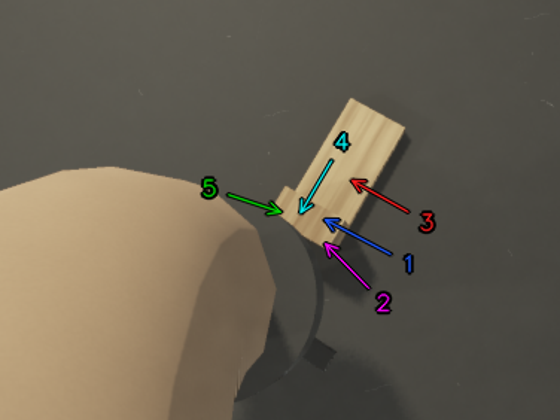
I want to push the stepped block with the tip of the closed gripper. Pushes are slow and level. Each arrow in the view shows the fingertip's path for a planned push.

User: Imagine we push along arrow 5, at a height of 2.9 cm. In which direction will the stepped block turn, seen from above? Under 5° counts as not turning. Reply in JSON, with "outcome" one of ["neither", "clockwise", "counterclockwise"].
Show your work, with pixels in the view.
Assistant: The push goes from (228, 194) to (280, 212).
In the view, it goes mostly right.
The center of mass is at (329, 192). Projected to the push's height, it's at (326, 188).
The push's line passes below the center of mass.
Pushing right, below the center of mass, turns it counterclockwise.
Answer: {"outcome": "counterclockwise"}
